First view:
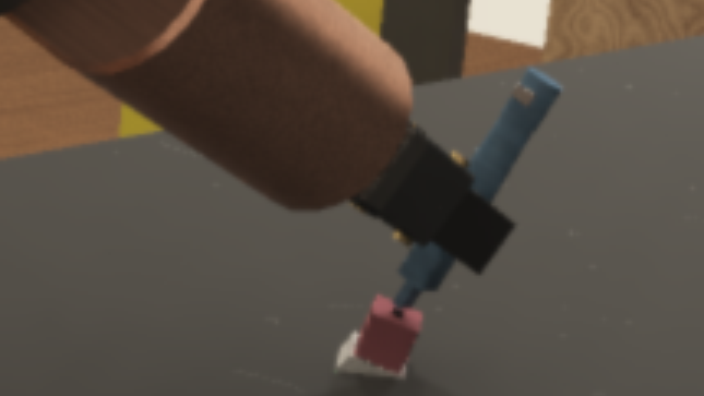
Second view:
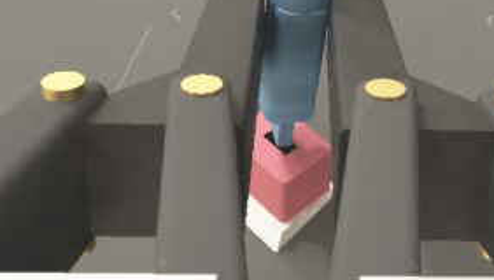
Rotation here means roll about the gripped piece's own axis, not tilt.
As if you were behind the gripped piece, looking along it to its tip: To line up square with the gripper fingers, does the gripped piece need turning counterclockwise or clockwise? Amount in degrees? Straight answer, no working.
clockwise, 15 deg
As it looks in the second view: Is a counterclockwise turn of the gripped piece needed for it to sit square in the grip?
no
